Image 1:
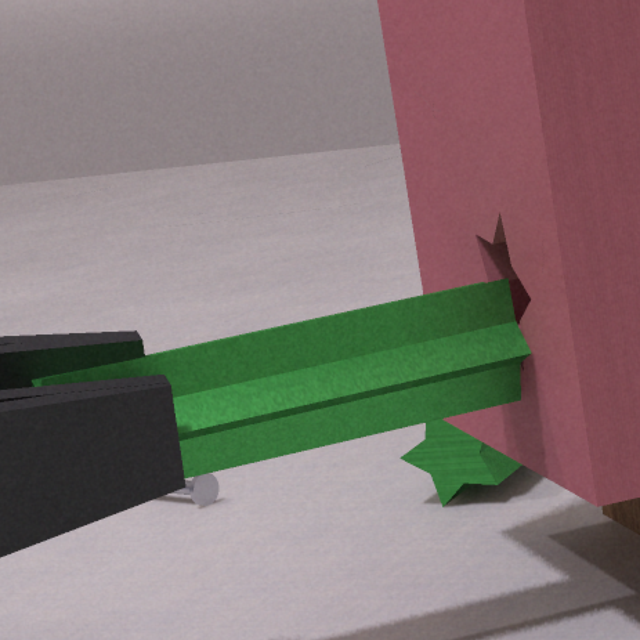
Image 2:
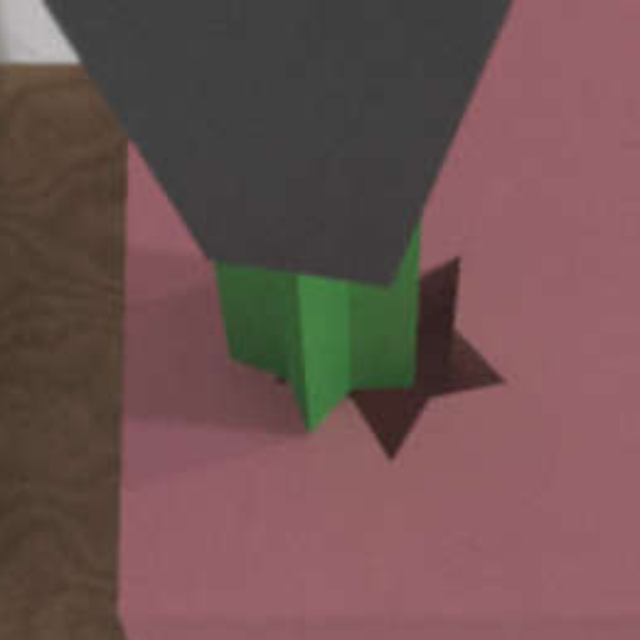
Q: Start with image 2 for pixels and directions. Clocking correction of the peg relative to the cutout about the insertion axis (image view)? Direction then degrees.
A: CCW 9 deg
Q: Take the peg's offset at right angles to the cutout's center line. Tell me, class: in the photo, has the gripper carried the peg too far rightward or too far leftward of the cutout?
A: It has carried it too far leftward.
